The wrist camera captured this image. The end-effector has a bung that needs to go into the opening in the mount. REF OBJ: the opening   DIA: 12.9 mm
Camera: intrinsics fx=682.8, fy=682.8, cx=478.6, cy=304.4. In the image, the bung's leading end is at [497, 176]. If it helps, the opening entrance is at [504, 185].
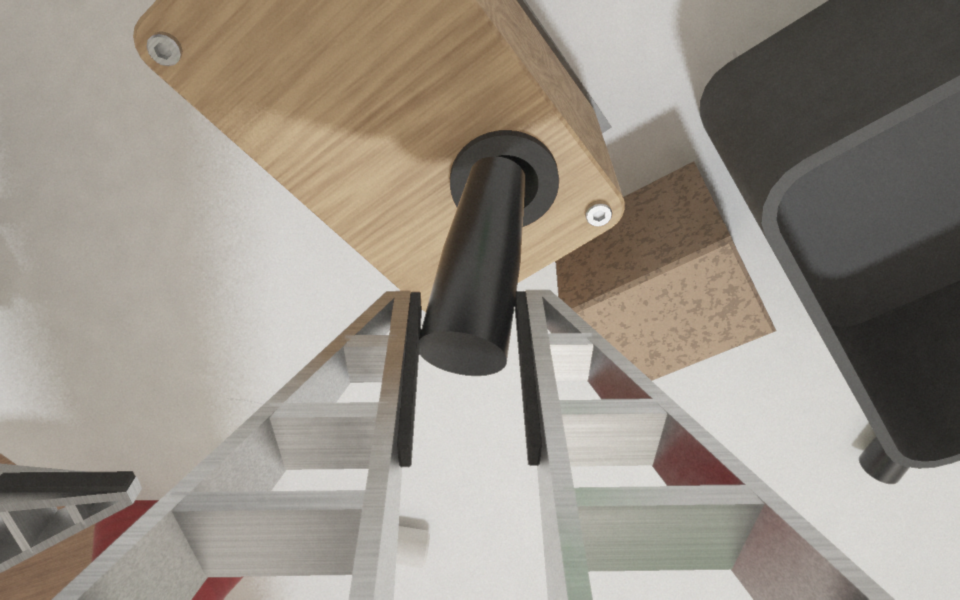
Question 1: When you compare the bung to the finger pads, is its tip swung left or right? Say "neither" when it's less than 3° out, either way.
Right

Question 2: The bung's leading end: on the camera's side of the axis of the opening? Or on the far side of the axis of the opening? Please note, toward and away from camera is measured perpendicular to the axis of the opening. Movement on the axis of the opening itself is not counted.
Camera's side

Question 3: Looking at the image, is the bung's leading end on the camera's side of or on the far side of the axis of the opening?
Camera's side

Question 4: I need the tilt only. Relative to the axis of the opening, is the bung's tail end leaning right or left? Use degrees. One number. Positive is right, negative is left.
-12

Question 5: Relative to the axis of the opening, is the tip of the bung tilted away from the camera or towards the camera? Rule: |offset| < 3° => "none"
Towards

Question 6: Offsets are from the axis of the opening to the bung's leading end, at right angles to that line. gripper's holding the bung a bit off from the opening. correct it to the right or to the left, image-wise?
to the right

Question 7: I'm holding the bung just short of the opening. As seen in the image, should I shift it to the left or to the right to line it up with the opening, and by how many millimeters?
To the right, 1.1 mm
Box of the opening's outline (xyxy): [470, 155, 538, 214]
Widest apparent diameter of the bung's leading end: 55 px
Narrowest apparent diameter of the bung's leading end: 37 px
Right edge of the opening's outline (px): [538, 182]
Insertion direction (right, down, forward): [-0.02, -0.66, 0.75]
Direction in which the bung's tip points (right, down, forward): [0.16, -0.84, 0.52]
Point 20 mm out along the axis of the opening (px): [510, 248]
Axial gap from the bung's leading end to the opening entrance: 9.7 mm
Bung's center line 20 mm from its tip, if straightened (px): [502, 246]
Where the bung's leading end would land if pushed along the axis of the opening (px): [495, 148]
